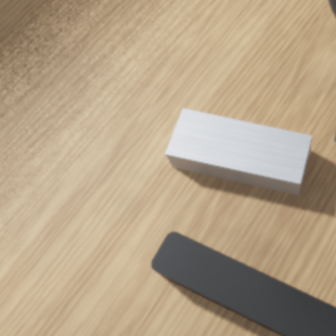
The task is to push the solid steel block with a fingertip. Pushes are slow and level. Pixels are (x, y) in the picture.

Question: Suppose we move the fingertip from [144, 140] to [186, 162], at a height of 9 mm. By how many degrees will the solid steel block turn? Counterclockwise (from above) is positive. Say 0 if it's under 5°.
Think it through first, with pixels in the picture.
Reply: In the picture, it goes mostly right.
The center of mass is at [240, 151].
The push's line passes below the center of mass.
Pushing right, below the center of mass, turns it counterclockwise.
Answer: 11
